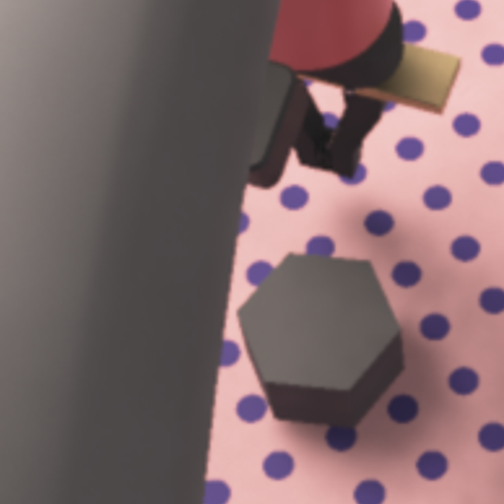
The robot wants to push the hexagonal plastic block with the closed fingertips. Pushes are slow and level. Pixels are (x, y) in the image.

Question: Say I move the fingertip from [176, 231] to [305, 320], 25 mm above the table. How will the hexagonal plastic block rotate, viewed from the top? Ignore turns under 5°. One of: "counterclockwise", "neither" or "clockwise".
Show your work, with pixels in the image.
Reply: In the image, it goes mostly right.
The center of mass is at [321, 340]. Projected to the push's height, it's at [320, 330].
The push's line passes through the center of mass.
Pushing right, through the center of mass, slides it with almost no turn.
Answer: neither
